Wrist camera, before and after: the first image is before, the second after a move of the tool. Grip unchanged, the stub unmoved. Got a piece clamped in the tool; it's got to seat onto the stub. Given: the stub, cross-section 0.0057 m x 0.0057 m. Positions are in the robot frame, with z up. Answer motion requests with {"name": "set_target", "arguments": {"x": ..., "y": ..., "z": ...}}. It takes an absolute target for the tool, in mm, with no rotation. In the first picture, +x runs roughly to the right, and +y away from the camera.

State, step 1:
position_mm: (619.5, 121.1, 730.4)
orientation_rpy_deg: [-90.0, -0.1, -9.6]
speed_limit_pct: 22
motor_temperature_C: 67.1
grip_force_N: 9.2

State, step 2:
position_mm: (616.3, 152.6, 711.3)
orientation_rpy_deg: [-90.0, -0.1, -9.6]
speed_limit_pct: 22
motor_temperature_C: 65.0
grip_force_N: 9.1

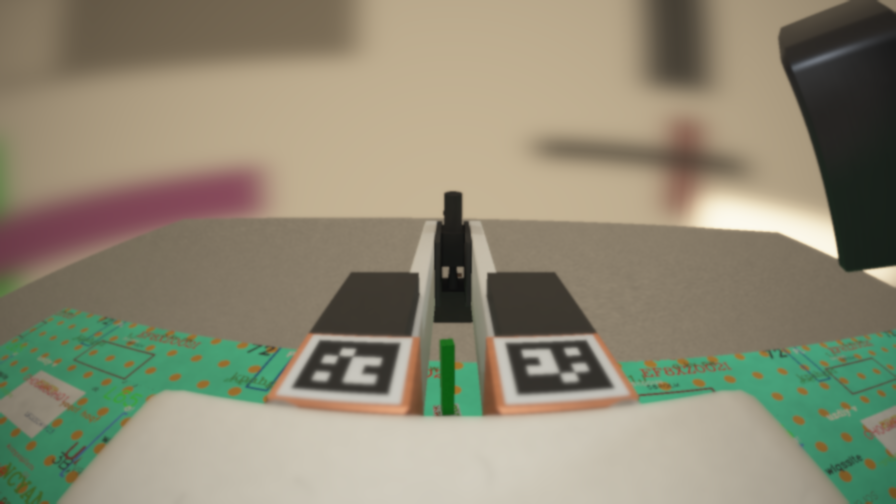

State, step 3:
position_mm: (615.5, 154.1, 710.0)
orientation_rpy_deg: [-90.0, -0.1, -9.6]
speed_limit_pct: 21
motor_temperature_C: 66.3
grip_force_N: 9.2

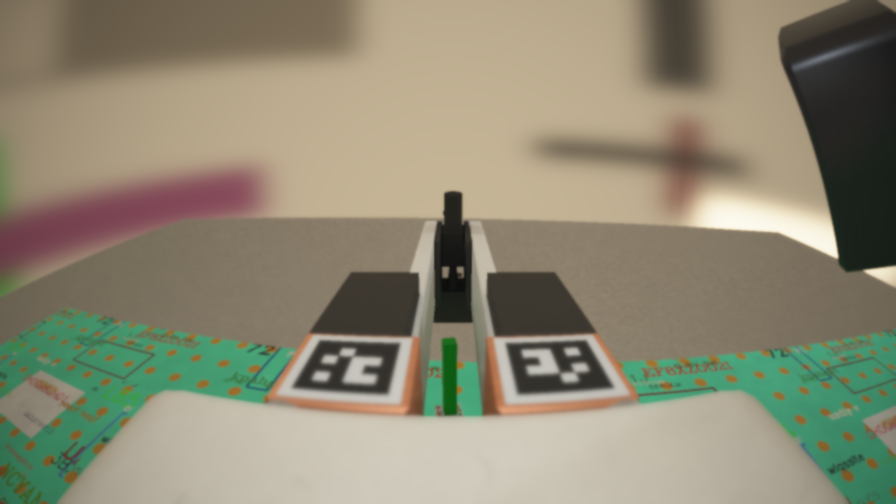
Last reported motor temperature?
66.3 C
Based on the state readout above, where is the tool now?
(615.5, 154.1, 710.0)
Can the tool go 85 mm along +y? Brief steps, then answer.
Now at (615.5, 154.1, 710.0)
Move by (0.0, 85.0, 0.0)
x: 615.5 + 0.0 = 615.5
y: 154.1 + 85.0 = 239.1
z: 710.0 + 0.0 = 710.0
=> {"name": "set_target", "arguments": {"x": 615.5, "y": 239.1, "z": 710.0}}
